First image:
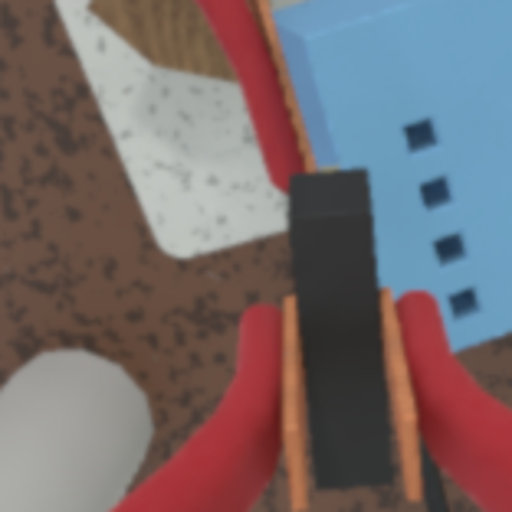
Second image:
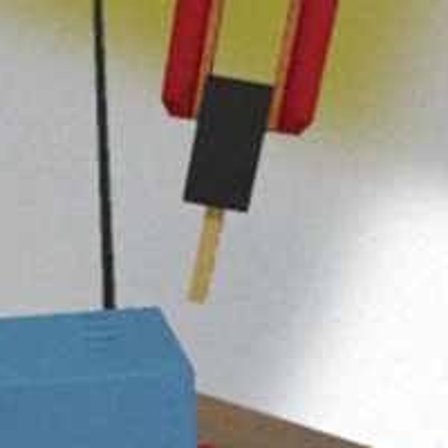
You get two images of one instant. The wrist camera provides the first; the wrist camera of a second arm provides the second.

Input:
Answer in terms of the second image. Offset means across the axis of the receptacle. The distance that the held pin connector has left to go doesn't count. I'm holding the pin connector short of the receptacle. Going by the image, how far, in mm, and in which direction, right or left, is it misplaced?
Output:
15.8 mm, right
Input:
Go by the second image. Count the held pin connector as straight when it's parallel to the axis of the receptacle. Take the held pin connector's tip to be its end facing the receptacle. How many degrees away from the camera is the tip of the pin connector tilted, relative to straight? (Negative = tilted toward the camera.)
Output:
-2°
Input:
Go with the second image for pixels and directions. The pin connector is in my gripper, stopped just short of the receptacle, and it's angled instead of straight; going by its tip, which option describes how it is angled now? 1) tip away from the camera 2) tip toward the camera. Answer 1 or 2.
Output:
2
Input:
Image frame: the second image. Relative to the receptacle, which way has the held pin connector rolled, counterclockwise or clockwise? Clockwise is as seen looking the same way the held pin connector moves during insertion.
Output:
Clockwise
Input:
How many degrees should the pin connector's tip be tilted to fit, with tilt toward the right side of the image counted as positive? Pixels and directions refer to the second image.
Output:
13°
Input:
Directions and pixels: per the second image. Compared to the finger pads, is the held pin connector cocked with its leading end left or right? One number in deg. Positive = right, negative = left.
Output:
-1
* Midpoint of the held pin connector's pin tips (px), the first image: (339, 266)
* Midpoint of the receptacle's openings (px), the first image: (444, 223)
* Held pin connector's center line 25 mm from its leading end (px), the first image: (342, 343)
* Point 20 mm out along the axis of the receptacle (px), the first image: (494, 261)
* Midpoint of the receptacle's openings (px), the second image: (99, 331)
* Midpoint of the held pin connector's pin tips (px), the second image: (199, 292)
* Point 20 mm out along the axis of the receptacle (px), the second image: (91, 197)
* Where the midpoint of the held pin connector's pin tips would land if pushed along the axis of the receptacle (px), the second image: (200, 324)
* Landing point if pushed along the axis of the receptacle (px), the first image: (330, 256)
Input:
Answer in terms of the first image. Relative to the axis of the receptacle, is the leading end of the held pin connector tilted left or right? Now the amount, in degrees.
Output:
Right, 13°
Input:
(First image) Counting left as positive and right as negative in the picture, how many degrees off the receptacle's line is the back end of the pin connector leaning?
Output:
13°
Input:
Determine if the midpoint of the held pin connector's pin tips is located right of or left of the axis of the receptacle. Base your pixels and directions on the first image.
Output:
Left
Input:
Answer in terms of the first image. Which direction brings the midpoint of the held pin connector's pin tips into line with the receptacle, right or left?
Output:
Right
